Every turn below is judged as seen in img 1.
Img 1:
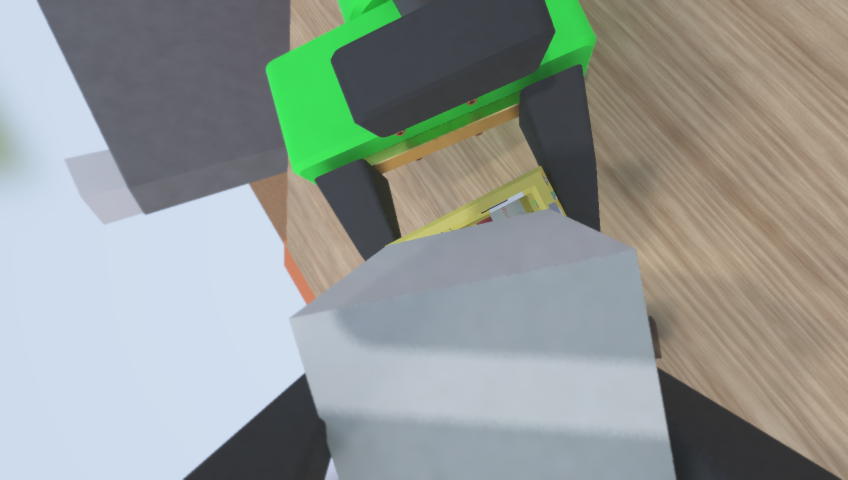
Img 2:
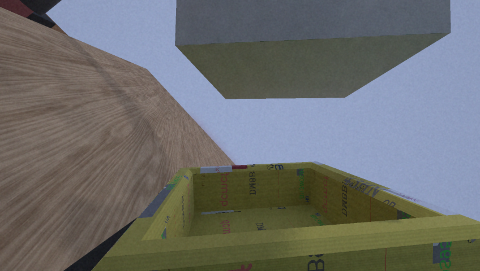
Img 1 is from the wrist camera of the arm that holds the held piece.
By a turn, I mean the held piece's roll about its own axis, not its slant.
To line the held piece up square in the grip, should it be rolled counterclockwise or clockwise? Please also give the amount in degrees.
14° clockwise

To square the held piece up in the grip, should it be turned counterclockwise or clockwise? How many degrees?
14° clockwise
